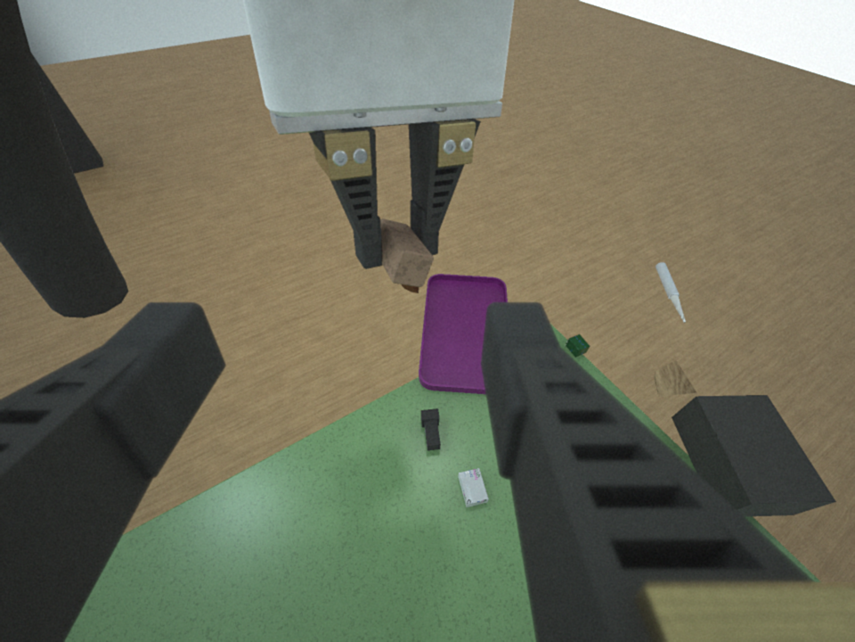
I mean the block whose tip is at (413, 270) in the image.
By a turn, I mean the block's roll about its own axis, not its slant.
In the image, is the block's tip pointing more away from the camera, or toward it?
toward
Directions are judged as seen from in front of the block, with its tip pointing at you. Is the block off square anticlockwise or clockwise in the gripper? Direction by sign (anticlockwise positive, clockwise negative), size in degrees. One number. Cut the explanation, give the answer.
-21
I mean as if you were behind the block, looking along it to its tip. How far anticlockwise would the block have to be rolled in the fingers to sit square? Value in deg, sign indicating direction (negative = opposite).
-21
